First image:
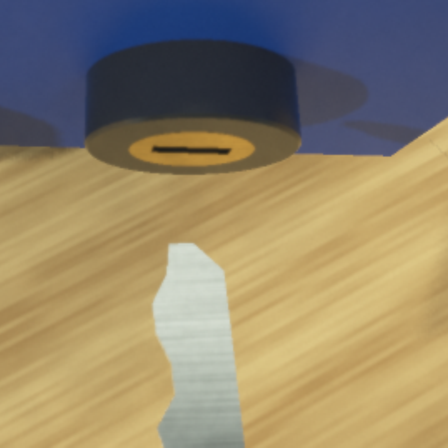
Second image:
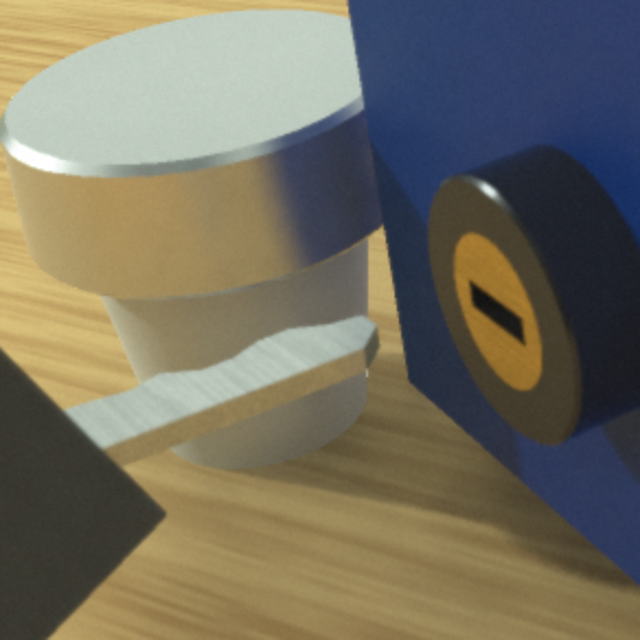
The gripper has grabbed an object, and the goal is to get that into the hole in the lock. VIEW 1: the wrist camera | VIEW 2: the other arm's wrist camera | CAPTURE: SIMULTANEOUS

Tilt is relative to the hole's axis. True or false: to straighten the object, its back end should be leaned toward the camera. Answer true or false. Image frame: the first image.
false
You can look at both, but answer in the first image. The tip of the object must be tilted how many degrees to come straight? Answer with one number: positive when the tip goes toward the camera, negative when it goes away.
+3.1°
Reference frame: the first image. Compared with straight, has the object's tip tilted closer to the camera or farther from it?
Farther from the camera.
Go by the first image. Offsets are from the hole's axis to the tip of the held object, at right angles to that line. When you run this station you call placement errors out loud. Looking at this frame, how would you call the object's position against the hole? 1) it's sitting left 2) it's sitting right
1
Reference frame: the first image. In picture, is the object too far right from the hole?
No
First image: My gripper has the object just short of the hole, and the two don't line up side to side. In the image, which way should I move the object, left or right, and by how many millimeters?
Right, 1 mm
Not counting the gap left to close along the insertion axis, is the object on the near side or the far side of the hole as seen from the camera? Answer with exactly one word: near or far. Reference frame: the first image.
near
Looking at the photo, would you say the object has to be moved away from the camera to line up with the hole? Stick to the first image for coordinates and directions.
Yes
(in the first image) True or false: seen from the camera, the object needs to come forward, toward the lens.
False
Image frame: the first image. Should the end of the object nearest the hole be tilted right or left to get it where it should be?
right
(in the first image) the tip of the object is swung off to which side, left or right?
left
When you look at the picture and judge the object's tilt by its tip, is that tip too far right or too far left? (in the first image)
The tip is too far left.
